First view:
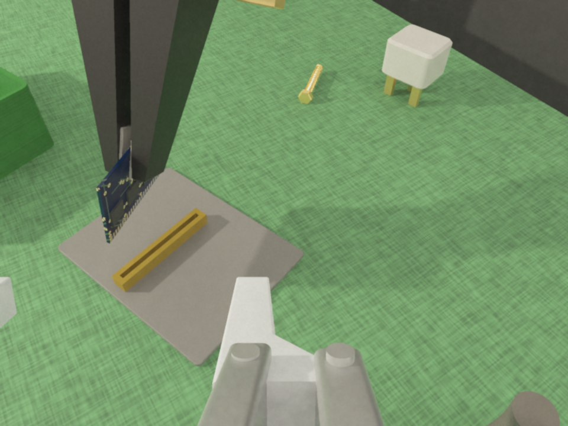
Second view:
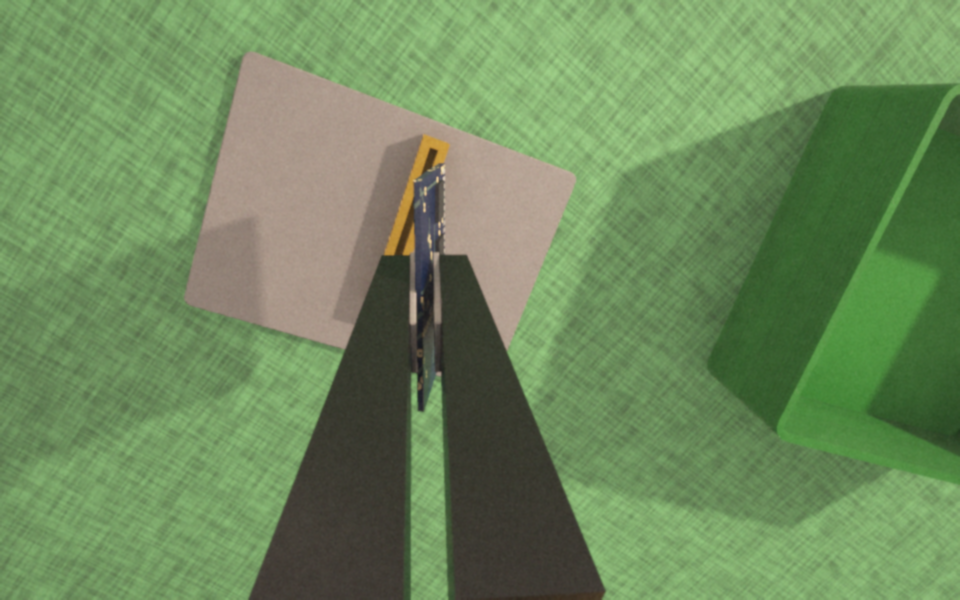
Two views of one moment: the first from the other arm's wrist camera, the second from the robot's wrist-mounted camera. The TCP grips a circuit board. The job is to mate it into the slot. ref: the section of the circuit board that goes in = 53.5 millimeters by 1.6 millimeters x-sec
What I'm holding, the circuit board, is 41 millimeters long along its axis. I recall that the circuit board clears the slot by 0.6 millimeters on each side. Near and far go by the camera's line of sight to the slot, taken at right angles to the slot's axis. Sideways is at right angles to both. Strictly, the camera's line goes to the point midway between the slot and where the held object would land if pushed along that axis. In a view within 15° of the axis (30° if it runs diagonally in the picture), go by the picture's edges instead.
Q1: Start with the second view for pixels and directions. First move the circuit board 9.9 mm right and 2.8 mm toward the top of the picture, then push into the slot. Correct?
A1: No. That move goes the wrong way. Swing the circuit board's rear end 11° right, pivoting on its leading end. Twist it 20° clockwise, as seen from its rear end. Move the circuit board 9.9 mm left and 2.8 mm toward the top of the picture. Then push it straight in.
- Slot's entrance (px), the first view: (161, 243)
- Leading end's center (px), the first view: (137, 203)
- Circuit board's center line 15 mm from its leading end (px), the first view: (135, 184)
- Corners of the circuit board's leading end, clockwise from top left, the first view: (160, 168), (163, 169), (110, 242), (107, 241)
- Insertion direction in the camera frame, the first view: [-0.02, 0.66, 0.75]
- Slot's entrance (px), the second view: (406, 230)
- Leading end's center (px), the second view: (442, 259)
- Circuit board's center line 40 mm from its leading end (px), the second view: (419, 301)
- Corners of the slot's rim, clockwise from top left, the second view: (430, 147), (438, 150), (384, 308), (376, 306)
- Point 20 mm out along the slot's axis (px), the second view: (406, 245)
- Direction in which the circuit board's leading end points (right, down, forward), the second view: [0.07, -0.30, 0.95]
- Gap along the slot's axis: 26.0 mm
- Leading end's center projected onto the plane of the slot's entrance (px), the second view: (437, 238)
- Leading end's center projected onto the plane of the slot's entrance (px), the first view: (147, 235)
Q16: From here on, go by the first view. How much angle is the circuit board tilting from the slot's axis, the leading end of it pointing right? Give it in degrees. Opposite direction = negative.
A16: -7
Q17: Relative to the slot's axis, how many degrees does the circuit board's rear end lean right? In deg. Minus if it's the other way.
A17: 7
